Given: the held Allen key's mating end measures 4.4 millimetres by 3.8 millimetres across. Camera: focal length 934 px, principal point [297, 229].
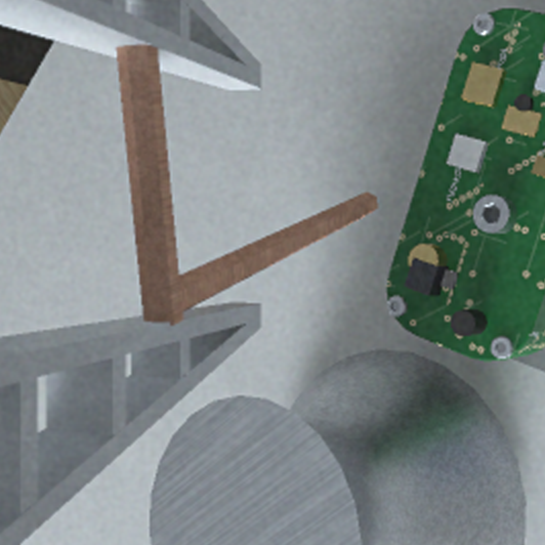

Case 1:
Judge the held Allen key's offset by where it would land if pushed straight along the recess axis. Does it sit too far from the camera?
Yes.
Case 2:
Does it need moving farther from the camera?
No.
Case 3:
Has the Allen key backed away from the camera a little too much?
Yes
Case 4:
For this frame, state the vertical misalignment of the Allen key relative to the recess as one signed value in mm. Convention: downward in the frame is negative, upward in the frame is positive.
-2 mm
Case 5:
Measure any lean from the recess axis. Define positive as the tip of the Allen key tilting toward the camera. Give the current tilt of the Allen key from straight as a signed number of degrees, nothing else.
-13
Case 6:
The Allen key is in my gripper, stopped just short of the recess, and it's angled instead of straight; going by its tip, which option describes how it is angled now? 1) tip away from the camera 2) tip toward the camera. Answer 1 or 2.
1
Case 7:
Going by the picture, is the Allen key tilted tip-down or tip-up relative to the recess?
tip-up
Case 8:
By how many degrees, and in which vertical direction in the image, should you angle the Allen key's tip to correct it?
10° down
